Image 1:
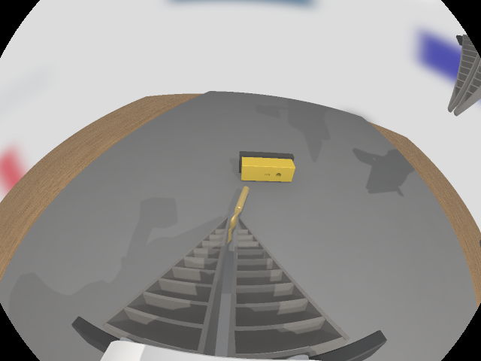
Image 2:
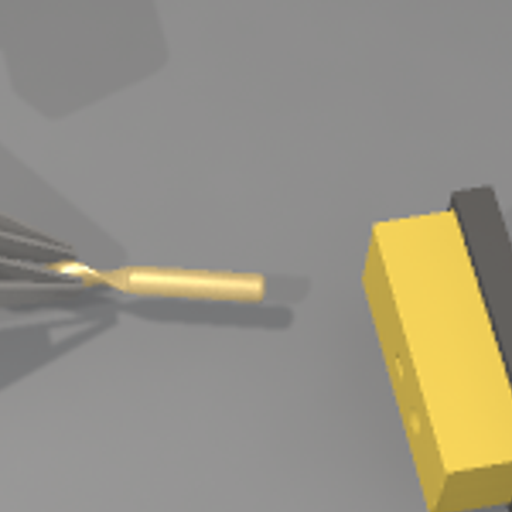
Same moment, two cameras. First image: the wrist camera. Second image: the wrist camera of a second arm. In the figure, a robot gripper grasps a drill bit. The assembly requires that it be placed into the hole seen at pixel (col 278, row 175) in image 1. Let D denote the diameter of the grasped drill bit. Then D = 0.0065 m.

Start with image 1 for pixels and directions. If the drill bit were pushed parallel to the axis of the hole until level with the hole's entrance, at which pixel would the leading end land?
[245, 173]
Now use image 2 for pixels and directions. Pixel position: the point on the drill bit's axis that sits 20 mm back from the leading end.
[178, 282]
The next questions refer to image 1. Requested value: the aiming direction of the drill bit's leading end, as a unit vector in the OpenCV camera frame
[0.26, -0.60, 0.75]
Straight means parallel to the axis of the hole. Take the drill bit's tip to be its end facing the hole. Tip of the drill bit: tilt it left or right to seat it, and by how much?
Left by 15°
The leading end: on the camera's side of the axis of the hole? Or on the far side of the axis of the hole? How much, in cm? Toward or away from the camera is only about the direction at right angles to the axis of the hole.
1.1 cm to the camera's side
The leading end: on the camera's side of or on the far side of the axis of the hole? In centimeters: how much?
1.1 cm to the camera's side
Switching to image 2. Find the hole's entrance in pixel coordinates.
[414, 421]
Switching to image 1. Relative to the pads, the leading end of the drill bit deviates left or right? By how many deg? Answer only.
15° right
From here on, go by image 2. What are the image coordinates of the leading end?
[263, 288]
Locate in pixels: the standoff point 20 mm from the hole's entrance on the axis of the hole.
[328, 436]
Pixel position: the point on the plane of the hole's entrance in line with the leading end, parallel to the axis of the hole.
[372, 270]
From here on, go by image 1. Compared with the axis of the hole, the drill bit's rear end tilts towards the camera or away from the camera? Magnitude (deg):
4° towards
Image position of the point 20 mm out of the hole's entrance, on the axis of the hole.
[281, 186]
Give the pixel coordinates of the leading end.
[246, 188]
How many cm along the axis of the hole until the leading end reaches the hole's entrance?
2.6 cm
